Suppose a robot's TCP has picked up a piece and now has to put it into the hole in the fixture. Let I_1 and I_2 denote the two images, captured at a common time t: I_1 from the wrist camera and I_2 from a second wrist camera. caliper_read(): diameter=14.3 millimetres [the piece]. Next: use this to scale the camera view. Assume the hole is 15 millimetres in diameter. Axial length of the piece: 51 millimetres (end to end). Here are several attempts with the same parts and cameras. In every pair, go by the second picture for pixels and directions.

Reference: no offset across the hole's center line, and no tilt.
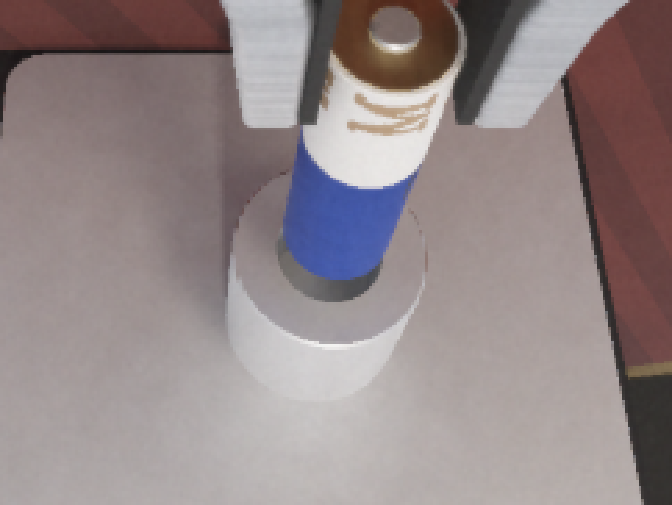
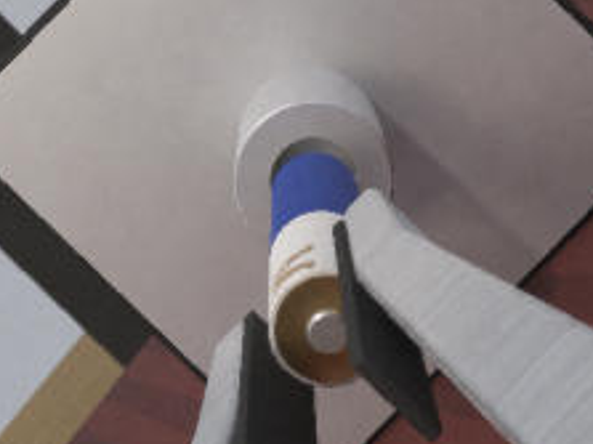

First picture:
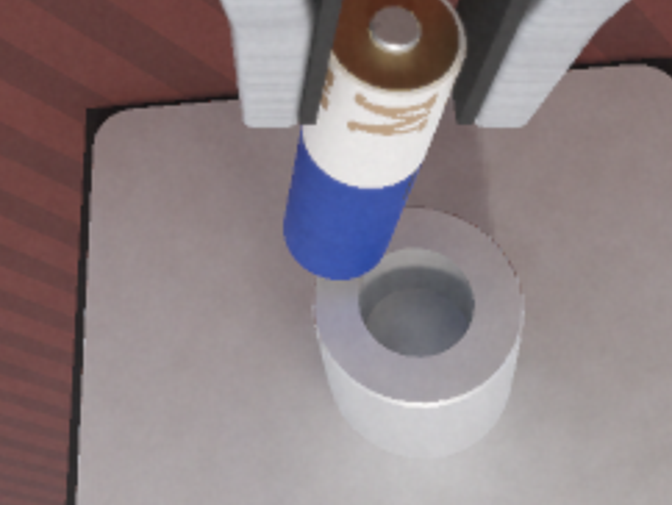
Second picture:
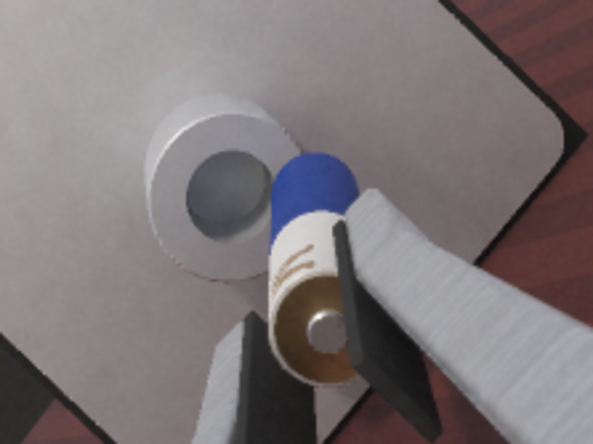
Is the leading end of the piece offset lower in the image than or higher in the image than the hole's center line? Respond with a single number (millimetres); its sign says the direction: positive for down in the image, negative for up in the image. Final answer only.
-1

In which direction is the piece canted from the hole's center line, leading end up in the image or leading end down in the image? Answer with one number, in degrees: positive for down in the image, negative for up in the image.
-7

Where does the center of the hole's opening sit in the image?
x=231, y=196

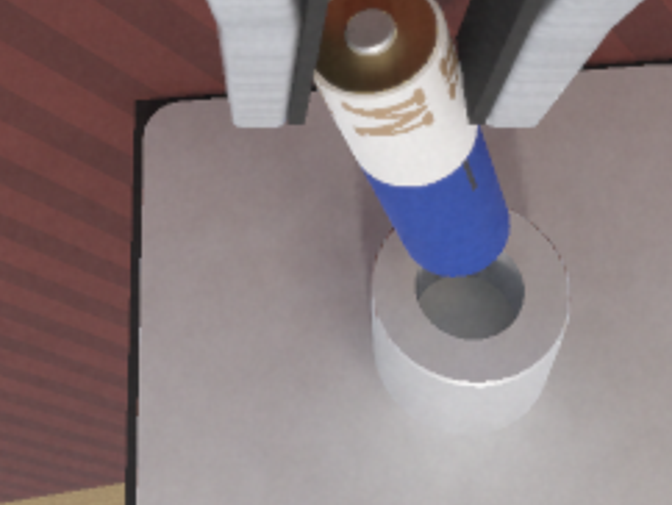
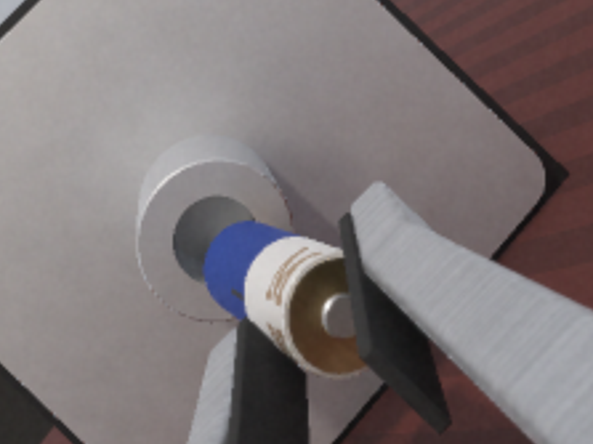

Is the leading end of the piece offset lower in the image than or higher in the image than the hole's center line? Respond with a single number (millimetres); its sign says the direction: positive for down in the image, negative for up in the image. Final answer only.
1

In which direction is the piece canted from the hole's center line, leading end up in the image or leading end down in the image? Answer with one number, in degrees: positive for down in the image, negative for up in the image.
8

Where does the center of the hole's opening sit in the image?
x=216, y=240

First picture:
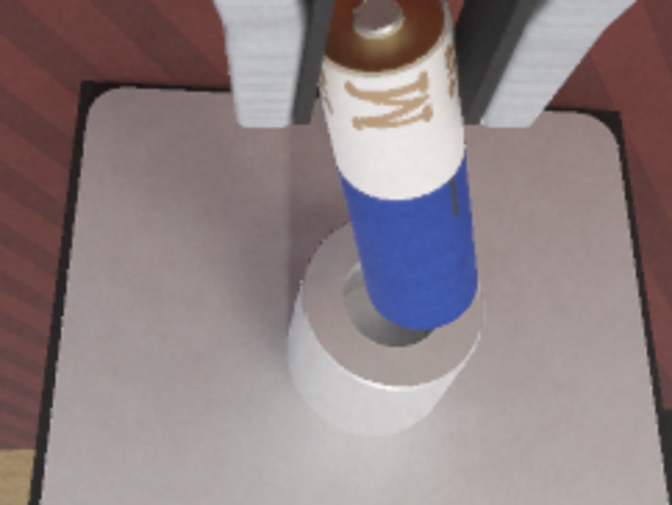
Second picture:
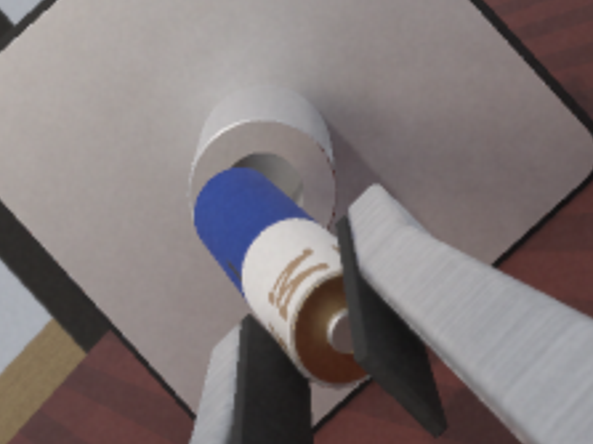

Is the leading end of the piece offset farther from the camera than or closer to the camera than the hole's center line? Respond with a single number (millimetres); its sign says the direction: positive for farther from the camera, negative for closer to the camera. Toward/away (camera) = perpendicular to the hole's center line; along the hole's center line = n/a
-4

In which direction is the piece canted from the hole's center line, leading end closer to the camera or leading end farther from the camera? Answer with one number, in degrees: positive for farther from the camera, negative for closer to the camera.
4

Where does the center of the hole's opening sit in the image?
x=262, y=193

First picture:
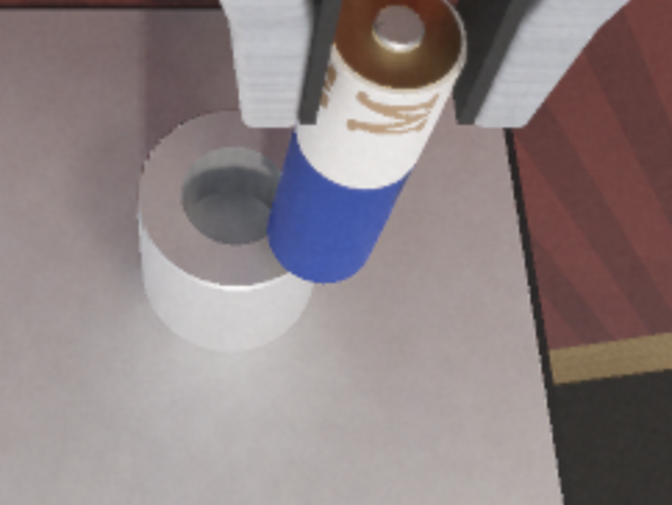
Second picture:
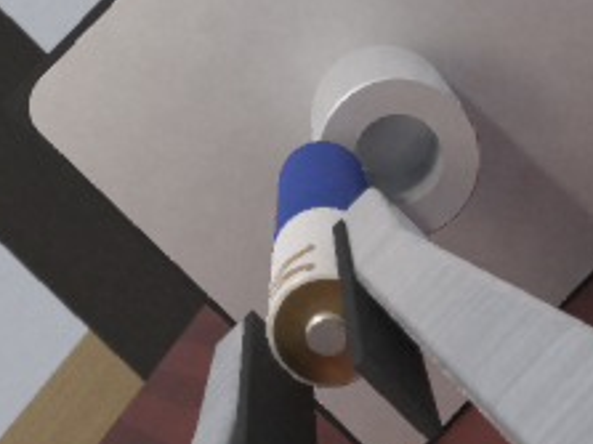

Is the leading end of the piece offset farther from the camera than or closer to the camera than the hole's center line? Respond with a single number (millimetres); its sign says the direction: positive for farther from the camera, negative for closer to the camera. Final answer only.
0

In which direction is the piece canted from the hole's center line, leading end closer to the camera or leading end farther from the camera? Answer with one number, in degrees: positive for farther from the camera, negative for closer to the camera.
-2

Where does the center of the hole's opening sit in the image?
x=398, y=159
